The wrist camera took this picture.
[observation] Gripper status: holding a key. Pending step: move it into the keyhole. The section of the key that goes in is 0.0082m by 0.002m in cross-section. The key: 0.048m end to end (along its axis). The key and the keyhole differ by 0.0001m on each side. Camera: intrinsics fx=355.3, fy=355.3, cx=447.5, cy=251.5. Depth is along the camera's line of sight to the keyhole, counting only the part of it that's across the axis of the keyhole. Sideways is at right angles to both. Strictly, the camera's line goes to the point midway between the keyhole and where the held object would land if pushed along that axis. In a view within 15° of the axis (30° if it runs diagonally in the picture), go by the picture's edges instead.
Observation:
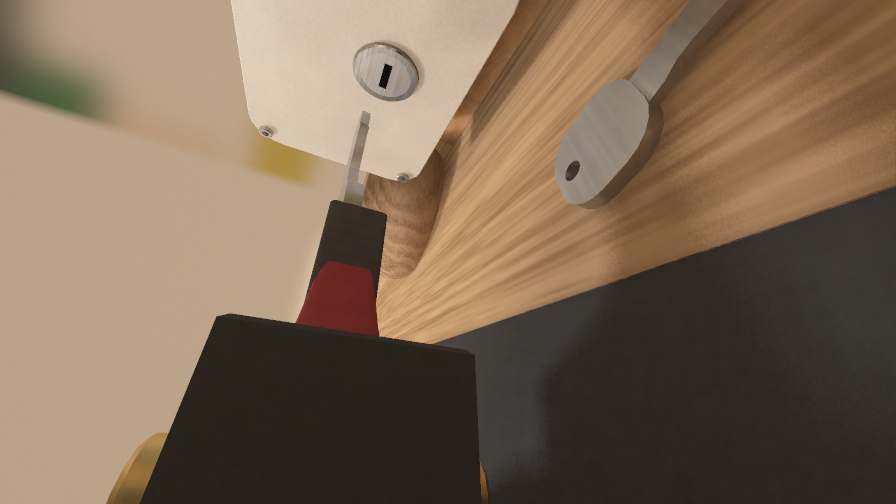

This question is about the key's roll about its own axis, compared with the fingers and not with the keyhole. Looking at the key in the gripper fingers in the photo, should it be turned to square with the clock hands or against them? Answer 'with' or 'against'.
against
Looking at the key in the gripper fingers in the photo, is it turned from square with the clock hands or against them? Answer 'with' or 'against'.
with
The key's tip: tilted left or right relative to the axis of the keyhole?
Left
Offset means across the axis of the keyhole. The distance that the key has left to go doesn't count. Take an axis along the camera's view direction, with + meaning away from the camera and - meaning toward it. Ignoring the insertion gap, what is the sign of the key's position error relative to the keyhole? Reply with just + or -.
-
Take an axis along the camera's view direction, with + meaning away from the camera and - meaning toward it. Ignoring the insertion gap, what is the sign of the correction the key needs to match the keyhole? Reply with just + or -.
+
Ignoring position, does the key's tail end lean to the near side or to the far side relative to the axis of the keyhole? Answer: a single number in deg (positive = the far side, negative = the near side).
-13
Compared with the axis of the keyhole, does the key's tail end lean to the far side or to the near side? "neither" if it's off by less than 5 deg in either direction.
Near side
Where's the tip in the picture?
(365,115)
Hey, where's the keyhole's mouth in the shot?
(385,76)
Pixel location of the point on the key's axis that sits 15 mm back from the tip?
(355,156)
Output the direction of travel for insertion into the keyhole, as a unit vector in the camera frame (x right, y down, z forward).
[0.12, -0.91, 0.40]
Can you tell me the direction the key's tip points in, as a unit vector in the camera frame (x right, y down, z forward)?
[0.00, -0.81, 0.58]
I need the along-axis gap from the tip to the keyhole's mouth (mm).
20.9
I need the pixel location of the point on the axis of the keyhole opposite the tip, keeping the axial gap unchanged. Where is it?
(369,134)
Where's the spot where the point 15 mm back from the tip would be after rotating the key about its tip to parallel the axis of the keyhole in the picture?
(350,166)
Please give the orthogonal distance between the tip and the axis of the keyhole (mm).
6.2
